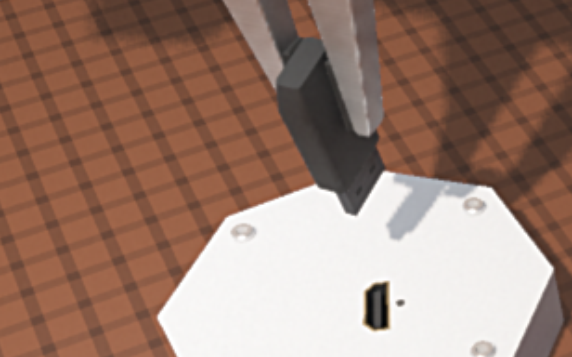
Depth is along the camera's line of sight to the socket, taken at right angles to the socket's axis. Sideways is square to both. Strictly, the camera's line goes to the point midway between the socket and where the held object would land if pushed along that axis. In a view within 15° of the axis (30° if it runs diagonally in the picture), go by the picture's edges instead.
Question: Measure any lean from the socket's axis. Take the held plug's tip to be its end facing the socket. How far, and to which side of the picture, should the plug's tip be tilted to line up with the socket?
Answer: 4.7° to the left
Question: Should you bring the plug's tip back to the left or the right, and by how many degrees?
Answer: The left, 4.7°
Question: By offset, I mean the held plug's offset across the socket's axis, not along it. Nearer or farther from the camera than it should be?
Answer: farther
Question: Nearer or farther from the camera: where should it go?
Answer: nearer
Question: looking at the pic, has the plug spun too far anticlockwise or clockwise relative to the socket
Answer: clockwise
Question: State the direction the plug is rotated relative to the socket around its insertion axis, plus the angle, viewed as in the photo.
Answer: clockwise, 28.7°
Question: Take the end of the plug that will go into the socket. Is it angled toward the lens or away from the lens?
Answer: Away from the lens
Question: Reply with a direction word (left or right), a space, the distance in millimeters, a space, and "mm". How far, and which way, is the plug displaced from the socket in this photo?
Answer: right 5.2 mm
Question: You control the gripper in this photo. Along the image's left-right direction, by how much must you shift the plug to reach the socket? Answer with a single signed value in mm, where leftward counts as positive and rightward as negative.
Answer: +5.2 mm
